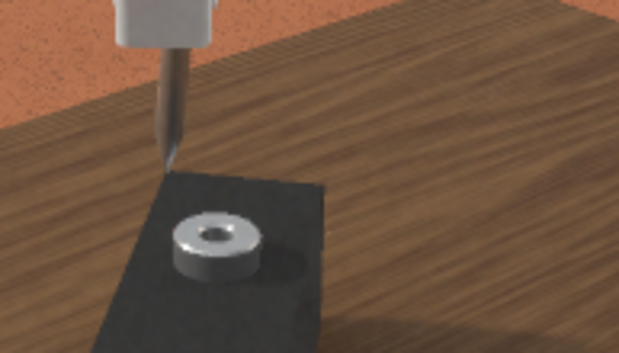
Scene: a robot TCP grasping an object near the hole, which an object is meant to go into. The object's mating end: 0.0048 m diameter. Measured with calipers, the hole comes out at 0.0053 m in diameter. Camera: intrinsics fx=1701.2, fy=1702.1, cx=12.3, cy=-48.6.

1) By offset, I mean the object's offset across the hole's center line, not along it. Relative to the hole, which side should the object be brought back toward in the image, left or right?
Right

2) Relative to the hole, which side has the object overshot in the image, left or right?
Left

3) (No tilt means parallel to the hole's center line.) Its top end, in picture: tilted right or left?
right
